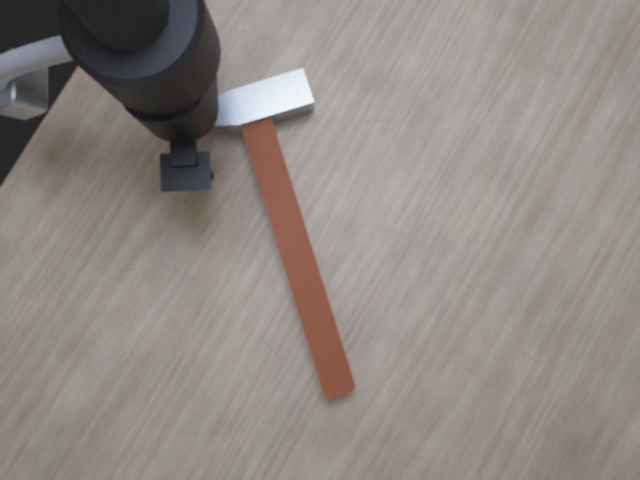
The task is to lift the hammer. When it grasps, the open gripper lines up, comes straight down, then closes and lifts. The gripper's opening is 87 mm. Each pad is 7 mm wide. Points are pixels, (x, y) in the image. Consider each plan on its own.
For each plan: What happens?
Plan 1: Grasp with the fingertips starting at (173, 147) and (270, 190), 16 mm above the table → A finger hits the hammer on the way in.
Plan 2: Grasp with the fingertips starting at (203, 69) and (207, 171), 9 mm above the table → It swings in the fingers, since they grip too far from its center of mass.
